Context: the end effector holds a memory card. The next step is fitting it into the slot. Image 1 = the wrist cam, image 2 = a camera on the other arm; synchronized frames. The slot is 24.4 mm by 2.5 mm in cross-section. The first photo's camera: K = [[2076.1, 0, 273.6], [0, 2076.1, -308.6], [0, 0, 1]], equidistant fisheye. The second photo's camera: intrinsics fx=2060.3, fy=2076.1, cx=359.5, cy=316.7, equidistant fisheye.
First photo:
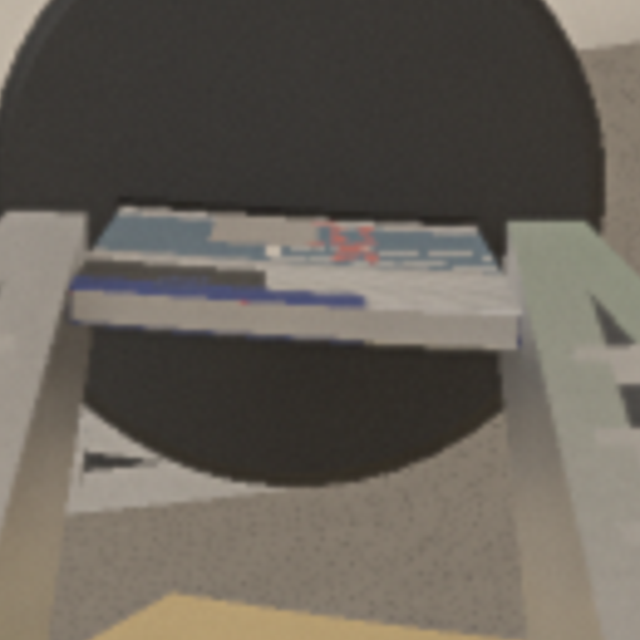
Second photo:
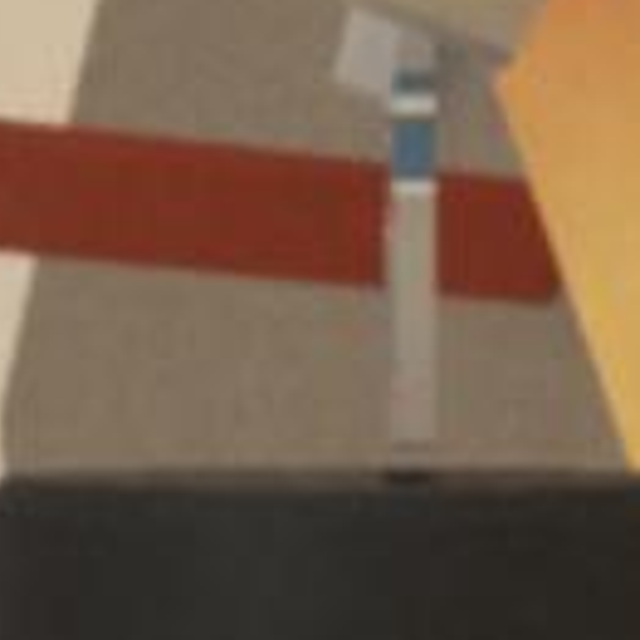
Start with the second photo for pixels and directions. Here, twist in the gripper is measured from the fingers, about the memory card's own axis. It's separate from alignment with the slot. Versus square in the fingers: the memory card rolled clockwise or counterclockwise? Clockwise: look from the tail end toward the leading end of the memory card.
Clockwise
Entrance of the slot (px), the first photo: [298, 232]
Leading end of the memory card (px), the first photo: [298, 233]
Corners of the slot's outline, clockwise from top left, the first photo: [121, 202], [476, 223], [473, 258], [119, 238]
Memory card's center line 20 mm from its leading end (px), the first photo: [296, 282]
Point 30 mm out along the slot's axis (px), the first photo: [296, 308]
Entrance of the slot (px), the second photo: [410, 476]
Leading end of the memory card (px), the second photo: [407, 443]
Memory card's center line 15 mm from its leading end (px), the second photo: [408, 177]
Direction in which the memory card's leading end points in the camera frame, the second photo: [0.00, 1.00, -0.04]
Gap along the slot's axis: 2 mm
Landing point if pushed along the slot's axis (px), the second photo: [407, 476]
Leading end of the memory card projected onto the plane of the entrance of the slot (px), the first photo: [298, 229]
